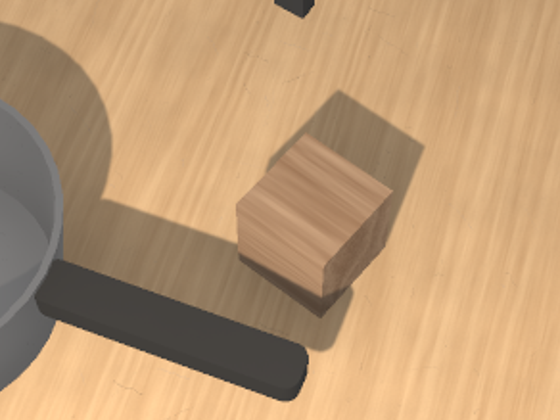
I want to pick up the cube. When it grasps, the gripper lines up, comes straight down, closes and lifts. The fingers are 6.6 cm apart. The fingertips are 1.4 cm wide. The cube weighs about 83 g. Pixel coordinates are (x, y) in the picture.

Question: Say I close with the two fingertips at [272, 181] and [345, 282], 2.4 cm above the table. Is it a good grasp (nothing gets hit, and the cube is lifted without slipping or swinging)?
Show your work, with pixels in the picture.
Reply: Way in: clear.
The fingers overlap it by 2.8 cm from their tips.
Width at the pads: 5.8 cm
Once gripped, the pads press on it about 20° from head-on.
Weight: about 83 g
Center of mass: [313, 226], 0.3 cm horizontally from the middle of where it's gripped
The pads can hold that.
Answer: Yes.
